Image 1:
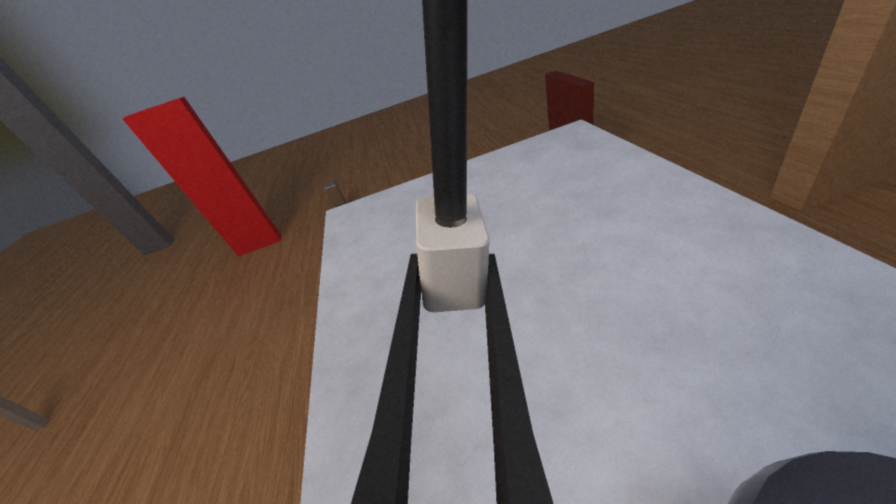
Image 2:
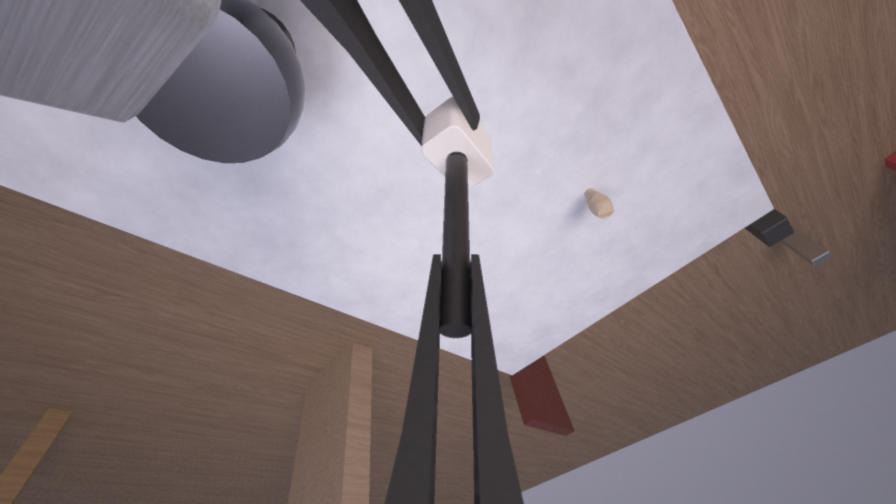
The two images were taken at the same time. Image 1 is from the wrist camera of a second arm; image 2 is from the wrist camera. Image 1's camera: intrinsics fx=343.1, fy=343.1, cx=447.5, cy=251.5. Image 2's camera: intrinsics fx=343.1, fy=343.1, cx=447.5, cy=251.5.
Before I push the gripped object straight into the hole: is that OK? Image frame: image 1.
Yes. It's lined up and straight, so guide it straight in.
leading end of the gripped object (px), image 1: (450, 213)
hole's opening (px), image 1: (450, 219)
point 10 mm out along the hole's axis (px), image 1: (450, 188)
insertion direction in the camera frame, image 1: [0.03, 0.80, 0.60]
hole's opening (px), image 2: (456, 160)
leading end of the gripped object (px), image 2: (456, 163)
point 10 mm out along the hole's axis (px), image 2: (456, 175)
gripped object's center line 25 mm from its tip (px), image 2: (456, 203)
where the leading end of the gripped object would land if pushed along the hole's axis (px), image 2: (456, 160)
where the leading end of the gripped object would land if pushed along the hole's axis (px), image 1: (450, 219)
